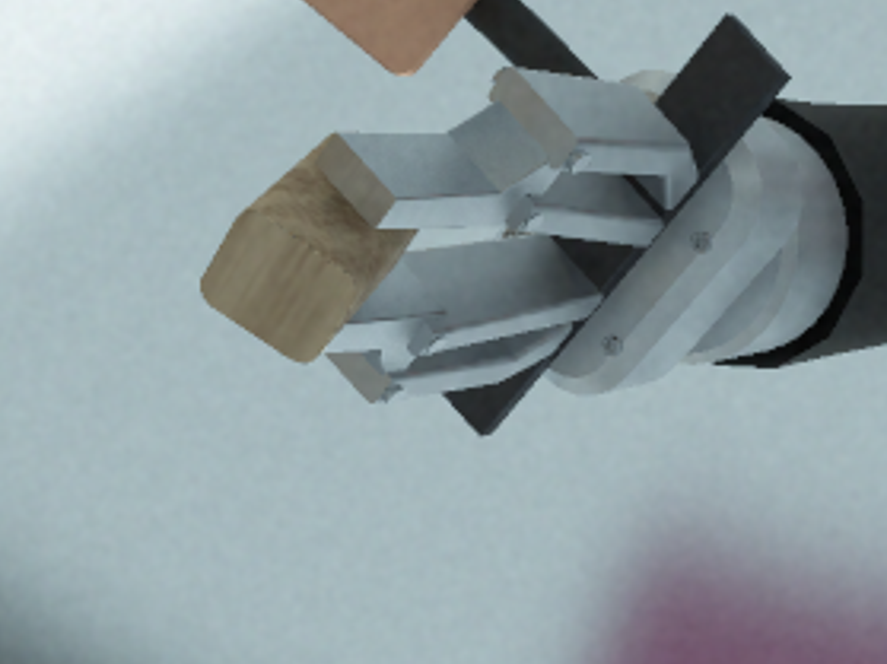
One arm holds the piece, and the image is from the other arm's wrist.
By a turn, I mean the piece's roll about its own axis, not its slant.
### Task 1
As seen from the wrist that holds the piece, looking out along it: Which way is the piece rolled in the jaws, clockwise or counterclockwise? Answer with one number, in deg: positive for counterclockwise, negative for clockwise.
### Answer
-2.3
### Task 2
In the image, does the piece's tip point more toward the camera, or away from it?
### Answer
Toward
